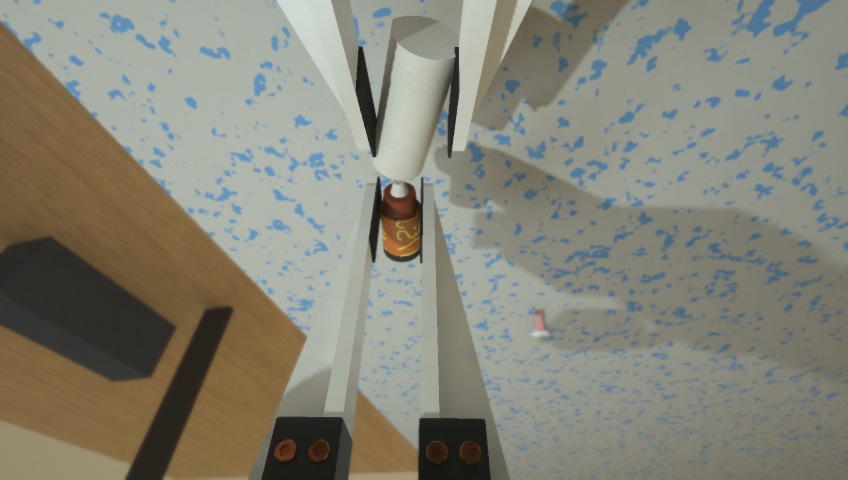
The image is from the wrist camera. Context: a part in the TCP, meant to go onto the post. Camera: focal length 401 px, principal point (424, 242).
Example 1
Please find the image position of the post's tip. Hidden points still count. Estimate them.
(398, 181)
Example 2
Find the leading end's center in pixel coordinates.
(397, 160)
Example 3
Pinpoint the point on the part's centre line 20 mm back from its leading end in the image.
(407, 119)
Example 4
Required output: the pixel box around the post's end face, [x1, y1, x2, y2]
[393, 178, 404, 185]
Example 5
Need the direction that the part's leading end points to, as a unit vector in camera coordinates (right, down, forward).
[-0.22, 0.52, 0.82]
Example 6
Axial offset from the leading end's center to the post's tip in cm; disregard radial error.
1.29 cm
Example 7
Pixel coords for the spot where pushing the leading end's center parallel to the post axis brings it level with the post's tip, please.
(399, 187)
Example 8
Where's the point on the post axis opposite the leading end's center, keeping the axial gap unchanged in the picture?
(397, 155)
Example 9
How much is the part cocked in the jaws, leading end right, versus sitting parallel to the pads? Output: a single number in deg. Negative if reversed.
-13
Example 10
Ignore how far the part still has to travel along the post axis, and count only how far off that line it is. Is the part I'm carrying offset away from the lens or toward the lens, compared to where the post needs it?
It's offset toward the lens.
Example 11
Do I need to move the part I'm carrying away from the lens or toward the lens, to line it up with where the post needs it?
I need to move it away from the lens.
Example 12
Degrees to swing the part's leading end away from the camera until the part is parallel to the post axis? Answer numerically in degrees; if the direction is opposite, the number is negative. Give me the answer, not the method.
-11
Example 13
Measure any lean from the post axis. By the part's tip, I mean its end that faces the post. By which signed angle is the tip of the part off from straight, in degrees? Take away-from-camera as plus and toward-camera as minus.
+11°
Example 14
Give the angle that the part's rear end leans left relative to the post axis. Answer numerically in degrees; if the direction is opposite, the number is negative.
-12
